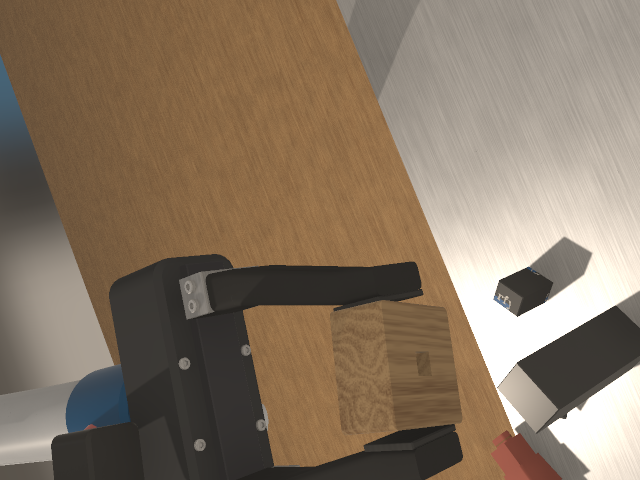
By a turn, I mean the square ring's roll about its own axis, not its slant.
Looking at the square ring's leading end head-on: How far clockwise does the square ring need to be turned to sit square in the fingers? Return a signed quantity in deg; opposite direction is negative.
-10
